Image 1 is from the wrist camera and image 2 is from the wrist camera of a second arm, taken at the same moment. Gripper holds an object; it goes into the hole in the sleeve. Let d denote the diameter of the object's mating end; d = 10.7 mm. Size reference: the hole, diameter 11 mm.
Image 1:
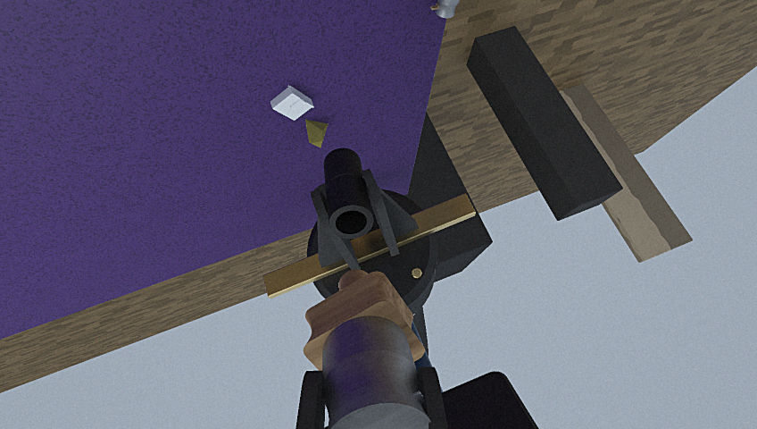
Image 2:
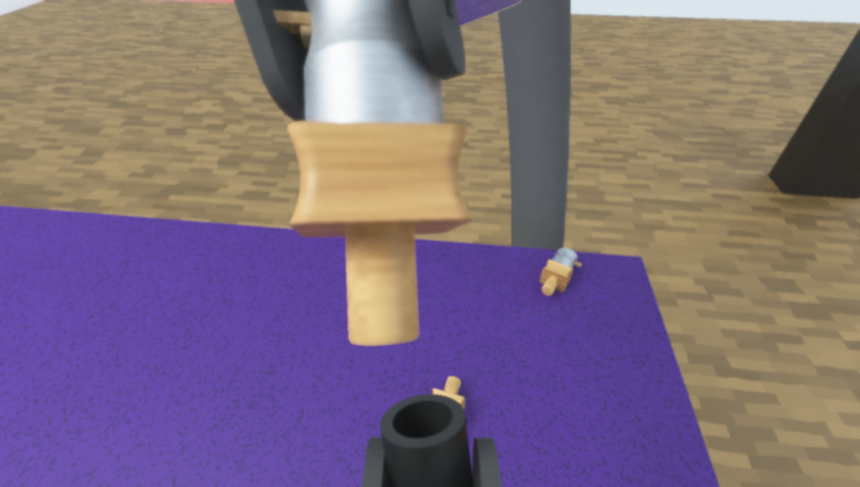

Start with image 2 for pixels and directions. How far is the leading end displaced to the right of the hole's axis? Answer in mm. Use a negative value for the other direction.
-4.3

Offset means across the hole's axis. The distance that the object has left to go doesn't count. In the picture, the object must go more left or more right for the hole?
More right

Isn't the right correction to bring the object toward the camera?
No

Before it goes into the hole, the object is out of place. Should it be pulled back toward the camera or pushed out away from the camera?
Pushed out

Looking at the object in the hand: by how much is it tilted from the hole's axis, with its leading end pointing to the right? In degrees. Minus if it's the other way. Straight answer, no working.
-6

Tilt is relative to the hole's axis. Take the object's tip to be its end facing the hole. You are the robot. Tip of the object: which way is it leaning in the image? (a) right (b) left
b

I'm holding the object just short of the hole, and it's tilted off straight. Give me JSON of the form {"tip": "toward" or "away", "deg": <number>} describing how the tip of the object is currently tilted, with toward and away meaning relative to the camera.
{"tip": "toward", "deg": 16}

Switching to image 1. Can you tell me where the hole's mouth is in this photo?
[351, 222]

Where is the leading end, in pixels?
[355, 282]

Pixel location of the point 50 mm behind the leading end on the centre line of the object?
[376, 421]

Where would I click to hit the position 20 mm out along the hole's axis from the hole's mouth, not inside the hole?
[358, 266]

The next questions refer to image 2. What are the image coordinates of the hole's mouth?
[422, 418]

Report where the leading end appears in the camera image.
[384, 339]

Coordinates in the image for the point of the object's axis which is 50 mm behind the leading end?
[371, 26]

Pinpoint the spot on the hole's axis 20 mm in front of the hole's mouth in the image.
[407, 314]

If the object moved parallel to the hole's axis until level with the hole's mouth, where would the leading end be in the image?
[401, 449]

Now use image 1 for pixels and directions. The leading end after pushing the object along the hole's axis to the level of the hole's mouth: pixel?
[349, 240]

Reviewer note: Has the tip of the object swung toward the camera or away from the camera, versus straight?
The tip has swung 17° away from the camera.

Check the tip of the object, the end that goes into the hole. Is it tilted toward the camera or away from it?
Away from it
